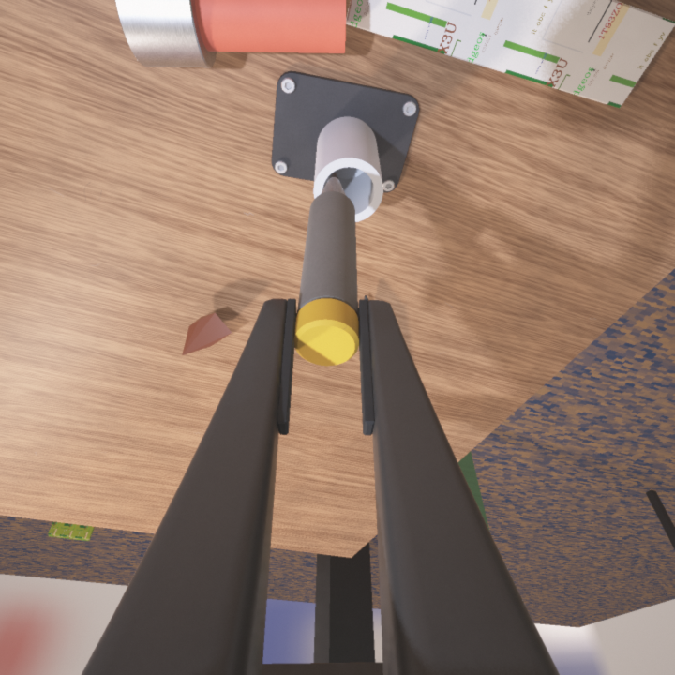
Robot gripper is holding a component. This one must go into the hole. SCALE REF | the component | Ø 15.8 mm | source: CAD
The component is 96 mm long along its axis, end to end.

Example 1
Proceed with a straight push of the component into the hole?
No. Move the component 6 mm right and 16 mm away from the camera. Then slide it straight in.

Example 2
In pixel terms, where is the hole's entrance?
(348, 192)

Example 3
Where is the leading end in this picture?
(334, 174)

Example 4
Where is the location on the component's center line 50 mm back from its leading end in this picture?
(331, 243)

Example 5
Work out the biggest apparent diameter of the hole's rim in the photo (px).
52 px

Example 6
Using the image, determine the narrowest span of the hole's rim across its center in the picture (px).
48 px

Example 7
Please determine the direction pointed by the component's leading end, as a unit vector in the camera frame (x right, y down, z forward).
[0.01, -0.70, 0.72]

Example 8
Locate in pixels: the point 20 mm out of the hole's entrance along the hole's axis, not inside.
(349, 215)

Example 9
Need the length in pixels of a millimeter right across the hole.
2.2

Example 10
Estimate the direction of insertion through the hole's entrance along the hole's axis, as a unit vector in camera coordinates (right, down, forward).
[0.00, -0.72, 0.70]

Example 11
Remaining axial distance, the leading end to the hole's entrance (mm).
16 mm

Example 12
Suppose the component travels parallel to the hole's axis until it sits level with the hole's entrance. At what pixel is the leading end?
(334, 157)
